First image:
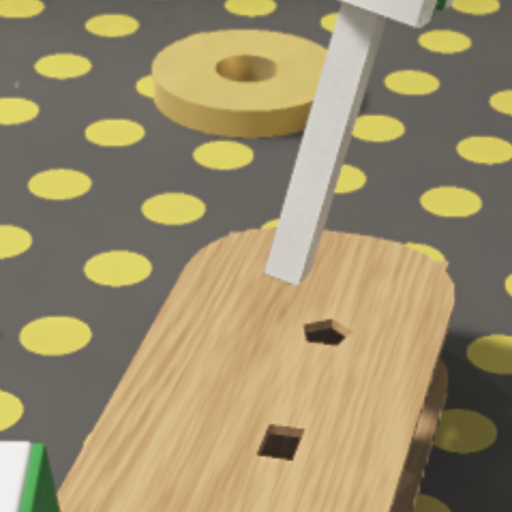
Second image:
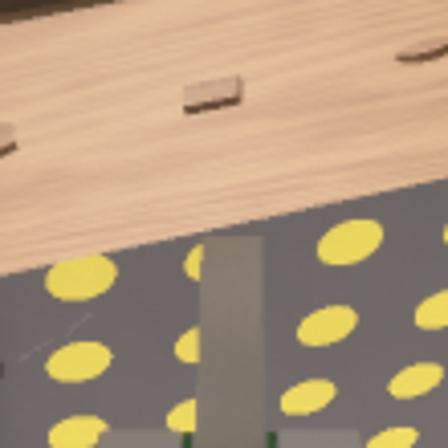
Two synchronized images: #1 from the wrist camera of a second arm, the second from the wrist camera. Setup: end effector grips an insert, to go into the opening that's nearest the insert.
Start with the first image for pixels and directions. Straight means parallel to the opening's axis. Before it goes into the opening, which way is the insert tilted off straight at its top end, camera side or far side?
Far side
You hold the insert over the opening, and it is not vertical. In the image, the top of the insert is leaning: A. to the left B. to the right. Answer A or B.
B
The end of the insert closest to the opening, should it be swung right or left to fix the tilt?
It should be swung right.
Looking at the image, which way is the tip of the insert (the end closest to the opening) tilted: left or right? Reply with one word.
left
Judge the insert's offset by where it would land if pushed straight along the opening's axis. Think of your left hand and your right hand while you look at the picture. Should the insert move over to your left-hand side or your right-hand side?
It should move over to the left-hand side.
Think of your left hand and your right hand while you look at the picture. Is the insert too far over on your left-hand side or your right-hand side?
It's too far over on the right-hand side.
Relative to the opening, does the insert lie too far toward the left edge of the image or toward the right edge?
It lies too far toward the right edge.
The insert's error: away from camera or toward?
Away from the camera.
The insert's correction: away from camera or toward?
Toward the camera.
